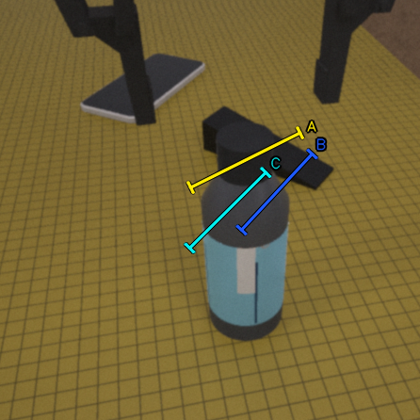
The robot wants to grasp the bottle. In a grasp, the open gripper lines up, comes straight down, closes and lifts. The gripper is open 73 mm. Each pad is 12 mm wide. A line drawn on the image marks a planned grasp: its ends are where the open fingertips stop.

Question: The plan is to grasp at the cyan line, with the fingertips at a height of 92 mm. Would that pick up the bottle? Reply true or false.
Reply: true
